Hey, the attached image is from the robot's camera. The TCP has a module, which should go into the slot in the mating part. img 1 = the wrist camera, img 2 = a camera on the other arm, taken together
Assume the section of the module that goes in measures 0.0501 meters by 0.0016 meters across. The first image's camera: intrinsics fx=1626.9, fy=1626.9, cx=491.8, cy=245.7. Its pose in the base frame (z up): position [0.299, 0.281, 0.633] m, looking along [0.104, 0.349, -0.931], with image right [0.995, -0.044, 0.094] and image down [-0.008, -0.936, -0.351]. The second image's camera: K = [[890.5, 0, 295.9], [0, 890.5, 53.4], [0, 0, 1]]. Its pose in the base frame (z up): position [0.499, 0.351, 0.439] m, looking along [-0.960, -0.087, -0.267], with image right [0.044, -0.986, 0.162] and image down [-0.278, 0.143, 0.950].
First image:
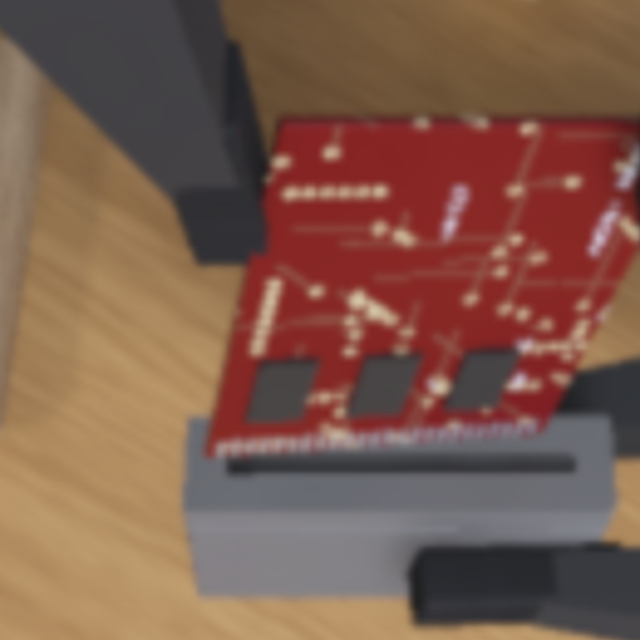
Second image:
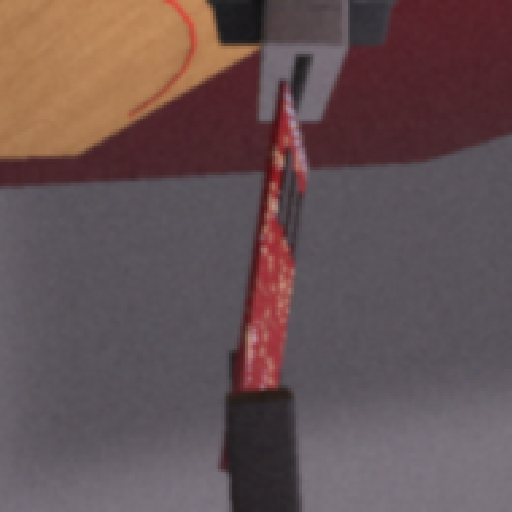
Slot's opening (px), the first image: (402,462)
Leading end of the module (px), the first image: (378,441)
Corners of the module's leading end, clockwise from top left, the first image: (207,447), (535,425), (537,434), (209,457)
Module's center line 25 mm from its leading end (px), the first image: (415,343)
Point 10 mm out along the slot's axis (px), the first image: (406,435)
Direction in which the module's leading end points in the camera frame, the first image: [-0.25, 0.61, 0.75]
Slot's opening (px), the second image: (296,88)
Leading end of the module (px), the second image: (294,127)
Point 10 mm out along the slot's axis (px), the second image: (296,134)
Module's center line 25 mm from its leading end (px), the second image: (278,239)
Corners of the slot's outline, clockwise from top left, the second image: (295,53), (313,54), (297,116), (283,115)
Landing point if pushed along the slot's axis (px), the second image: (295,93)
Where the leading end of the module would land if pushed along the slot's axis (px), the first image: (376,462)
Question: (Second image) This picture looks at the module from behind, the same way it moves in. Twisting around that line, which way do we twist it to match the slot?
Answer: Clockwise.
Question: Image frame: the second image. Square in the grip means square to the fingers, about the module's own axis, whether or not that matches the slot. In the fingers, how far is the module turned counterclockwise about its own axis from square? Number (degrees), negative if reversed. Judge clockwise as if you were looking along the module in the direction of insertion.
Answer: 11
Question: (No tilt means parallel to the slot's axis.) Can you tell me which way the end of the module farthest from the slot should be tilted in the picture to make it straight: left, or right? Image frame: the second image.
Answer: Right
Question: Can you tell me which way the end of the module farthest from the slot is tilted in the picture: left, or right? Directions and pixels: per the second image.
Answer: Left
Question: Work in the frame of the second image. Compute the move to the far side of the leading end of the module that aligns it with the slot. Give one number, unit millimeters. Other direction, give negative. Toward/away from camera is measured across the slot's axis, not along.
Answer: -3.9
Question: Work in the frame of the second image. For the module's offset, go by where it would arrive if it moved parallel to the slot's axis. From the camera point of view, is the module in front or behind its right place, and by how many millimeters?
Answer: Behind, 3.9 mm
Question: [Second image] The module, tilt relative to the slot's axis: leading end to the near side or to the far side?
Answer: Far side
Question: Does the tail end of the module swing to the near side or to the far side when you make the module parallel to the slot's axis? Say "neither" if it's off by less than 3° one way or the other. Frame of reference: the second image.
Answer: Far side
